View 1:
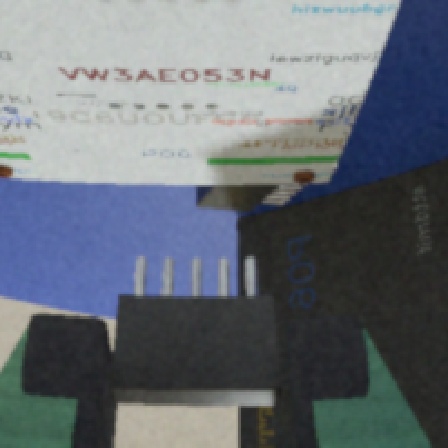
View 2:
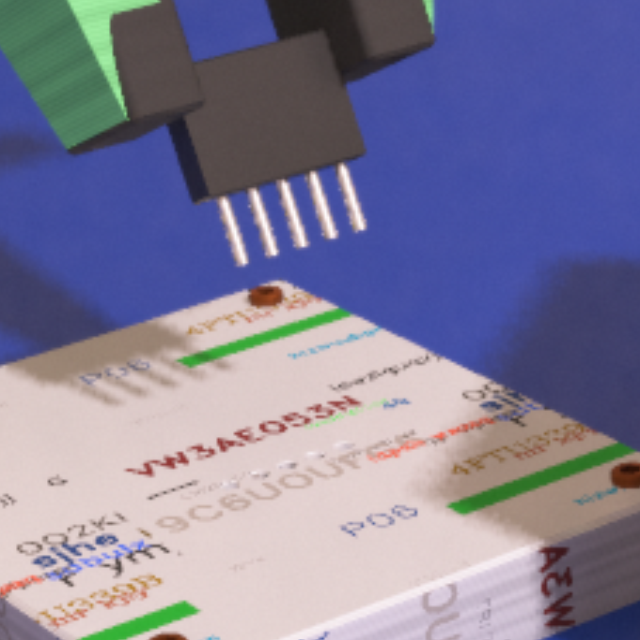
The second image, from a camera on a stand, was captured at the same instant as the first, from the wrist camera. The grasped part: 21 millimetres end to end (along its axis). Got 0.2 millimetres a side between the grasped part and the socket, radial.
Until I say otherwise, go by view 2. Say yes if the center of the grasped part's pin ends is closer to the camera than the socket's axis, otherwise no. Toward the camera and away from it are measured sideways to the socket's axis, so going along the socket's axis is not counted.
No
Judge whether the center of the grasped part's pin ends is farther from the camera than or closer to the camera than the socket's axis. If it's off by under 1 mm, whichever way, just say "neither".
Farther
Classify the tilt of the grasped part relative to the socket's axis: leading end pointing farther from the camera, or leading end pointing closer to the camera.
Closer
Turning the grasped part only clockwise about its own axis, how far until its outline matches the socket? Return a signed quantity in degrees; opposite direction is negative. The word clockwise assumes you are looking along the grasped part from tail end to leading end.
-1.1
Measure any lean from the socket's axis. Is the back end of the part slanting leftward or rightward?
It slants leftward.
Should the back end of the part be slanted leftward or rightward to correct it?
It should be slanted rightward.
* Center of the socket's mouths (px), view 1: (162, 106)
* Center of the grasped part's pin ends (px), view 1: (196, 261)
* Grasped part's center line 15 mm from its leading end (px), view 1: (195, 358)
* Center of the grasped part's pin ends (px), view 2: (302, 247)
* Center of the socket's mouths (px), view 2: (287, 465)
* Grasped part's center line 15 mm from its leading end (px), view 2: (257, 104)
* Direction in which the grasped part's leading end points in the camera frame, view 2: [0.29, 0.94, 0.14]
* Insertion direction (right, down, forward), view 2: [0.06, 0.87, 0.48]
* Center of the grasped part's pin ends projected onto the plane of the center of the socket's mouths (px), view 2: (326, 450)
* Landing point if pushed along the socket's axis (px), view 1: (197, 106)
